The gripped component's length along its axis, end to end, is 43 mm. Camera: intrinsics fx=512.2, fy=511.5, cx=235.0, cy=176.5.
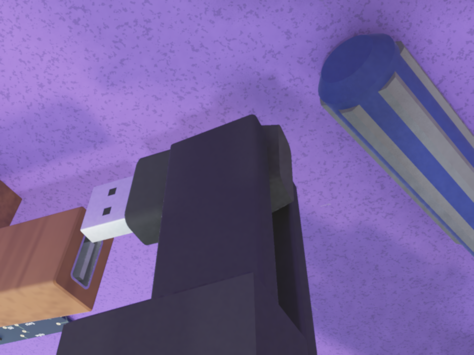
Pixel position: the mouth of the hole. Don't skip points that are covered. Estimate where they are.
[87, 257]
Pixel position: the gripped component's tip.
[92, 214]
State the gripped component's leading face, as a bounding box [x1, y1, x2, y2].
[79, 186, 104, 243]
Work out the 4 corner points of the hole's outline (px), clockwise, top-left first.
[88, 227], [101, 240], [86, 287], [71, 275]
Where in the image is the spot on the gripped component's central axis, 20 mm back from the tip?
[176, 191]
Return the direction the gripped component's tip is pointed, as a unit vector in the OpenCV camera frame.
[-0.92, 0.25, 0.30]
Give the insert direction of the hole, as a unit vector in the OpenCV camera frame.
[-0.90, 0.23, 0.37]
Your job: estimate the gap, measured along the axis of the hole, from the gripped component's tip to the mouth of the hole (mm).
8.7
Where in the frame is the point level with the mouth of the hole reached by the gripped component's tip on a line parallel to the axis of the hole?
[60, 222]
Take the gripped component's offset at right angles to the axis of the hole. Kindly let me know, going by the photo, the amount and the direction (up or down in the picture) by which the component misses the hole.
Up, 8.9 mm
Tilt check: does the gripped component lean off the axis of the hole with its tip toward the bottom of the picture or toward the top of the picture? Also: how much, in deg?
1 deg down
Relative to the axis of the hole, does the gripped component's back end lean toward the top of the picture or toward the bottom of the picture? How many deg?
1 deg up
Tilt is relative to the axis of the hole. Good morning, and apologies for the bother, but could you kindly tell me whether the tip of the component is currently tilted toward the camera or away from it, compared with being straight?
Toward
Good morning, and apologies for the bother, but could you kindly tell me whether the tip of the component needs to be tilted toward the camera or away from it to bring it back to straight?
Away
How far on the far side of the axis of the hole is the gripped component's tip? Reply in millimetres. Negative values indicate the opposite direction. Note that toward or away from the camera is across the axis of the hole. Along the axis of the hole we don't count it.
-6.1
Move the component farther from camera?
Yes
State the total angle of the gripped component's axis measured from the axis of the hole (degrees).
4
